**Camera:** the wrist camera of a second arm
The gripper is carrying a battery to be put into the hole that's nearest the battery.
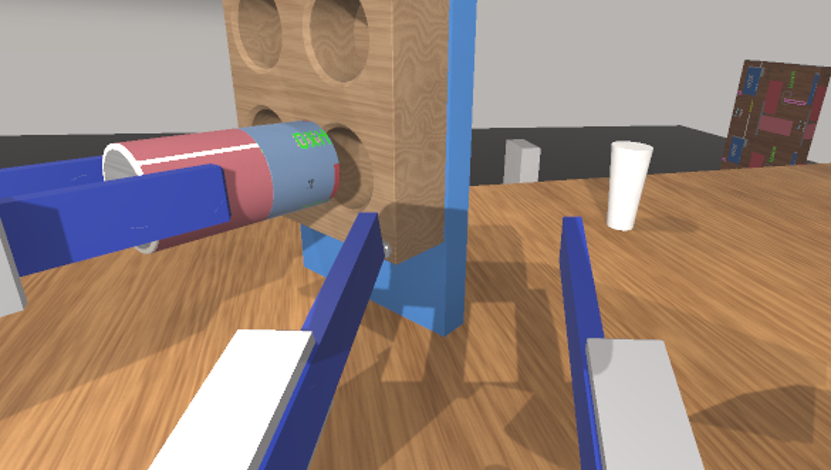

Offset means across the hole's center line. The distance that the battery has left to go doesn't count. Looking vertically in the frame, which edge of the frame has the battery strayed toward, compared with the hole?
The top edge
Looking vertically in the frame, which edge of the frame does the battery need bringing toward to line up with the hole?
The bottom edge
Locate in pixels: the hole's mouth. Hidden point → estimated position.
[341, 169]
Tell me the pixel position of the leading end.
[313, 162]
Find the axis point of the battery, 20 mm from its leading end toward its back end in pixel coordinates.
[264, 172]
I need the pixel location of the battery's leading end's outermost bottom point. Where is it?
[324, 202]
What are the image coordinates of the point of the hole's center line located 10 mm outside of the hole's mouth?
[320, 174]
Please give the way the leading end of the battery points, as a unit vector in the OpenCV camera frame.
[0.56, -0.24, 0.79]
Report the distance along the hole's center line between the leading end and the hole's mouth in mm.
11 mm
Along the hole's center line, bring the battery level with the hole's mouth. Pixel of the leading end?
[336, 157]
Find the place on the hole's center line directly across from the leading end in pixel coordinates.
[318, 175]
